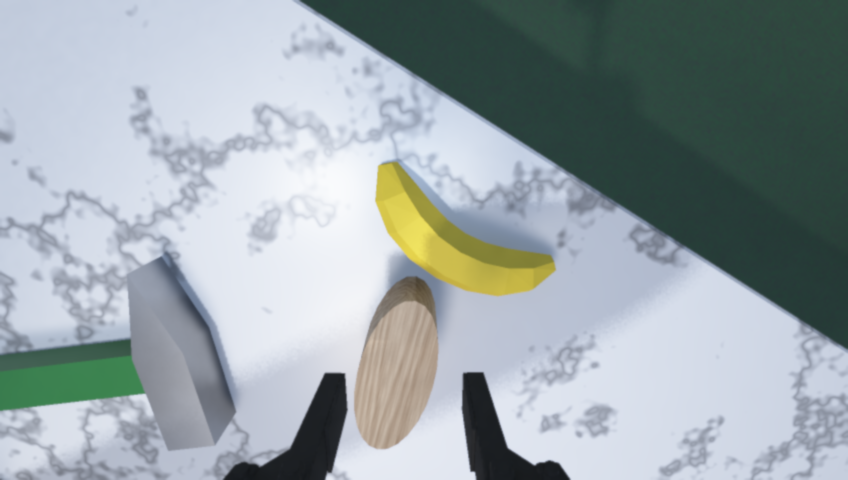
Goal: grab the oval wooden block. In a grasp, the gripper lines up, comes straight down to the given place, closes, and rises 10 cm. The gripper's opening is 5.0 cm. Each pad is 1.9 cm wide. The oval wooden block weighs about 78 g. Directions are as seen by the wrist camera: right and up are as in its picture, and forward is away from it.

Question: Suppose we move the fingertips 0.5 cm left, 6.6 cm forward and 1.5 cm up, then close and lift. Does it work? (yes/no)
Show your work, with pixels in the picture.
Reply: Open fingertips: (359, 324) and (443, 323)
Their height above the table: 2.0 cm
Way in: clear.
The fingers overlap it by 1.6 cm from their tips.
Width at the pads: 4.2 cm
Once gripped, the pads press on it about 10° from head-on.
Weight: about 78 g
Center of mass: (397, 361), 2.7 cm horizontally from the middle of where it's gripped
The pads can hold that.
Answer: yes

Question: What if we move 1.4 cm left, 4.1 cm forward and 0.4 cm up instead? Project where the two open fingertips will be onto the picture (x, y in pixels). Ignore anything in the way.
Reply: (335, 356) and (429, 355)

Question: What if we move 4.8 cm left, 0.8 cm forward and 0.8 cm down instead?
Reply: (244, 402) and (355, 402)
